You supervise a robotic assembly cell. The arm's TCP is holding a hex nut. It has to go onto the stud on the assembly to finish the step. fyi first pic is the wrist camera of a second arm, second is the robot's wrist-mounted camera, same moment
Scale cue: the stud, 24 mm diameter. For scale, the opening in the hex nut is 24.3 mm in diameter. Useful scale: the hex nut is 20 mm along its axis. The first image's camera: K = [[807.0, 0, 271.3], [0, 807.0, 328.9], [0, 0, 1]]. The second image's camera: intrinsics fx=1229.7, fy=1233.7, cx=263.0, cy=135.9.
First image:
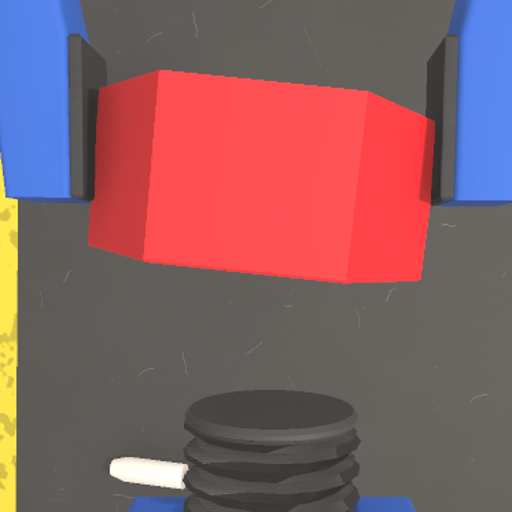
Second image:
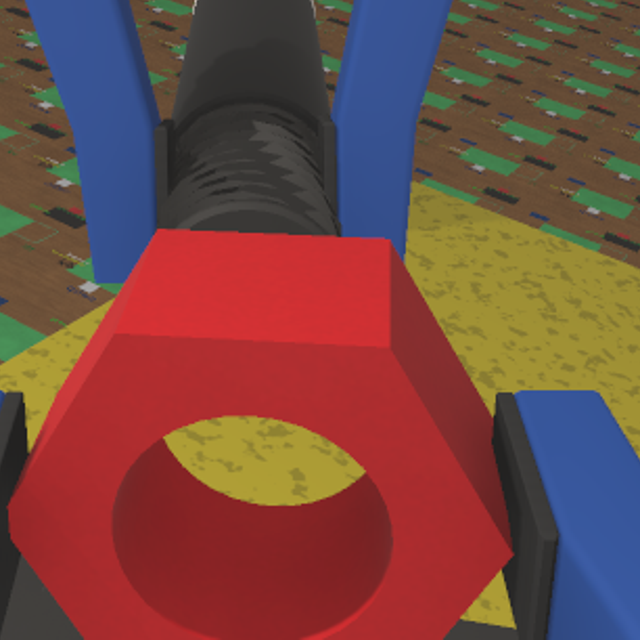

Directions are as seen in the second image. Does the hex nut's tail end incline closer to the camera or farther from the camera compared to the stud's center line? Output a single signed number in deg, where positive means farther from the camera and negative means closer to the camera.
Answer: 0.7
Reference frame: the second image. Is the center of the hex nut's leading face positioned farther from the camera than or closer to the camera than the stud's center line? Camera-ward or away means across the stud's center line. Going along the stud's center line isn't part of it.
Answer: farther
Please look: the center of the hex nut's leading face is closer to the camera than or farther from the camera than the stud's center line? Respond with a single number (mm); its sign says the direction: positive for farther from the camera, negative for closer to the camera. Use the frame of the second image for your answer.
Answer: 2.4
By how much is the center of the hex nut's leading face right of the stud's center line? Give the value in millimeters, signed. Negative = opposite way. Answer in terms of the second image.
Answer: 2.7
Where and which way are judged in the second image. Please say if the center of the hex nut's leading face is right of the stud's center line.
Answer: yes
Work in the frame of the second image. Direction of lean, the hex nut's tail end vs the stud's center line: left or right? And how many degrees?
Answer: 5.5° left
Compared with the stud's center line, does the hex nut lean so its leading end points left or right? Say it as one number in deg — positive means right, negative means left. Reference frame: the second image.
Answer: 5.5
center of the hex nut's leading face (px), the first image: [253, 263]
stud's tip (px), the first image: [271, 407]
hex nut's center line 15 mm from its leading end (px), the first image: [265, 148]
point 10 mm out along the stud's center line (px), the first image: [272, 333]
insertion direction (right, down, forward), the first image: [-0.01, 0.99, 0.15]
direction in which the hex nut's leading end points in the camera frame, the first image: [-0.10, 0.99, 0.14]
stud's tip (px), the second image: [247, 296]
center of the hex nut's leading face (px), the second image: [272, 405]
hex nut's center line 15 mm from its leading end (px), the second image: [257, 498]
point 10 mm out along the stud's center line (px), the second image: [246, 340]
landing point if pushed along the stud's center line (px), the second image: [270, 315]
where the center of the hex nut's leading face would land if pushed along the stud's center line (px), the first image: [252, 403]
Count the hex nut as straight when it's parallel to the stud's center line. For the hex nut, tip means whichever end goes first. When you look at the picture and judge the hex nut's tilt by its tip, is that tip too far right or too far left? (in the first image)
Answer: The tip is too far left.
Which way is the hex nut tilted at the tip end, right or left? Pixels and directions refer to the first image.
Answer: Left
